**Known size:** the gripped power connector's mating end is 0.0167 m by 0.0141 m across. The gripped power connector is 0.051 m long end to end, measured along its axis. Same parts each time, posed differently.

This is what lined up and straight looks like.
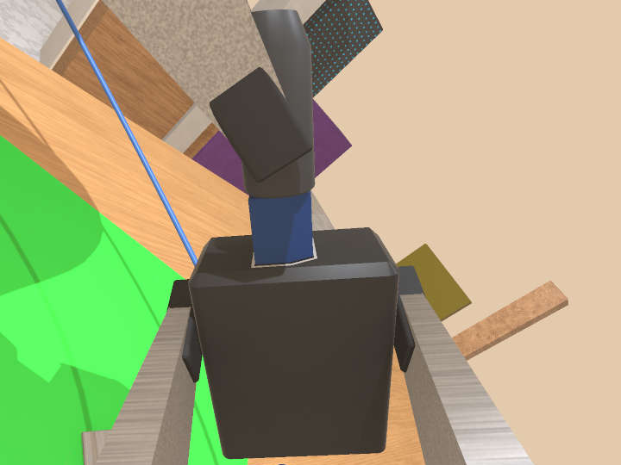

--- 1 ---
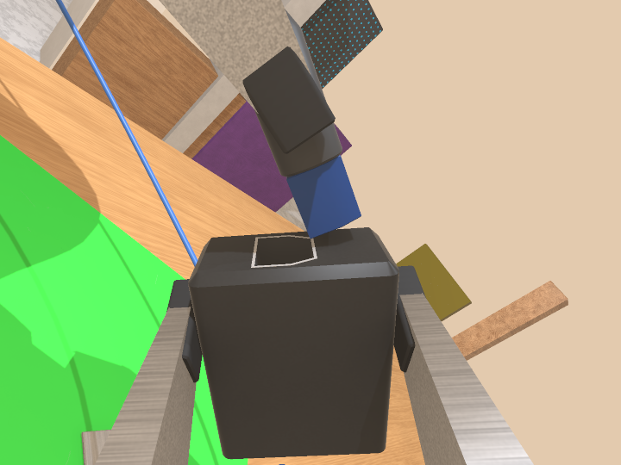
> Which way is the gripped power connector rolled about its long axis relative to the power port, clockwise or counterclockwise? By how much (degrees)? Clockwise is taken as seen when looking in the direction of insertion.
0°
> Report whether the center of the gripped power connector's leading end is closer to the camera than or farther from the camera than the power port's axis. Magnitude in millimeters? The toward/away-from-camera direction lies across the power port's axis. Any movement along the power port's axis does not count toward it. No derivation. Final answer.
8 mm farther
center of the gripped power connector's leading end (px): (333, 220)
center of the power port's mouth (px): (284, 249)
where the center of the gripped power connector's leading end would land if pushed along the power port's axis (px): (333, 234)
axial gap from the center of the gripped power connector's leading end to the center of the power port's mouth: 4 mm

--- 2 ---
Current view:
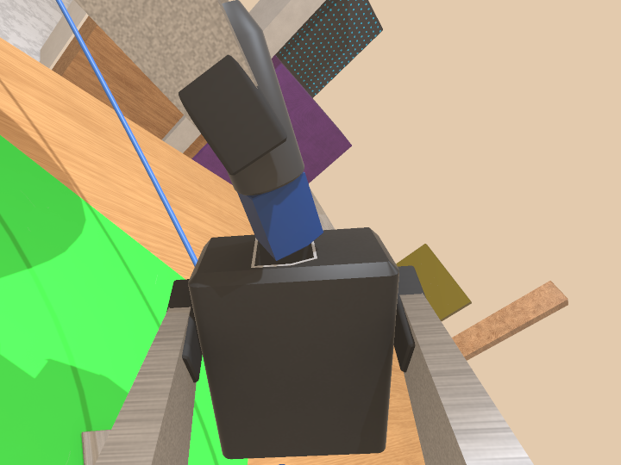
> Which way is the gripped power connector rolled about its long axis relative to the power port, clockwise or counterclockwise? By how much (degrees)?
20° counterclockwise
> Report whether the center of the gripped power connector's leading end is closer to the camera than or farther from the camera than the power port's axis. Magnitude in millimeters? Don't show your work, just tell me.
1 mm farther
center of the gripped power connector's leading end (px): (290, 238)
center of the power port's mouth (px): (284, 249)
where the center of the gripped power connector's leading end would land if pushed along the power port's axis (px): (290, 247)
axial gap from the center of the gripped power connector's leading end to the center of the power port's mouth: 3 mm
